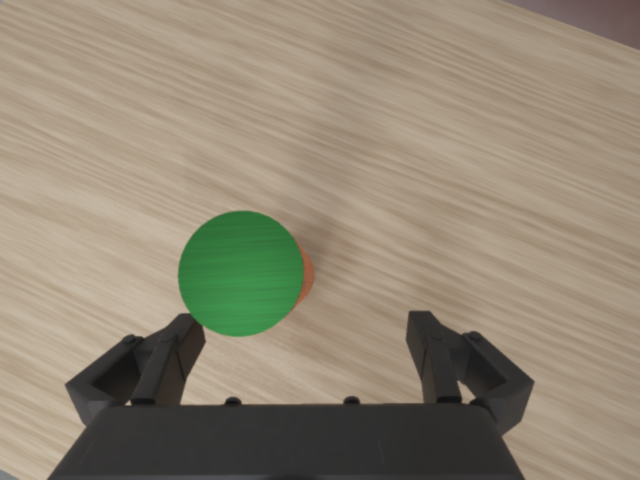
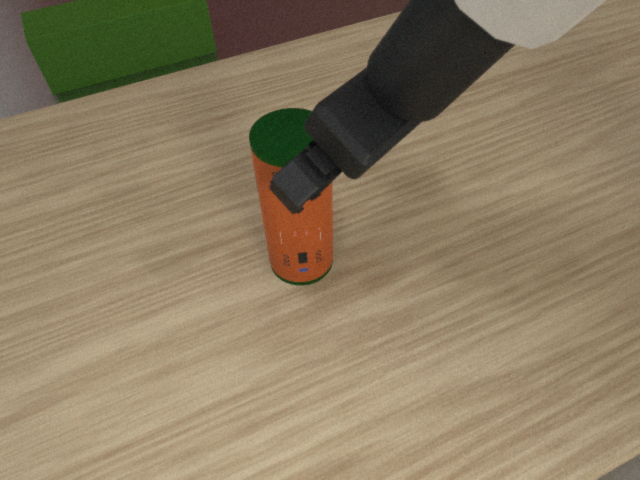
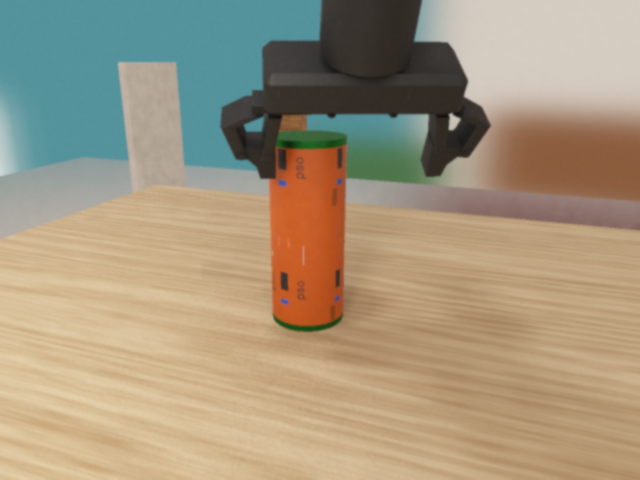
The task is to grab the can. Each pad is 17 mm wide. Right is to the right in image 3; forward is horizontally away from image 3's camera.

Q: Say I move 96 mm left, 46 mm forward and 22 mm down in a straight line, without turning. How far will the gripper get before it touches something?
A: About 56 mm
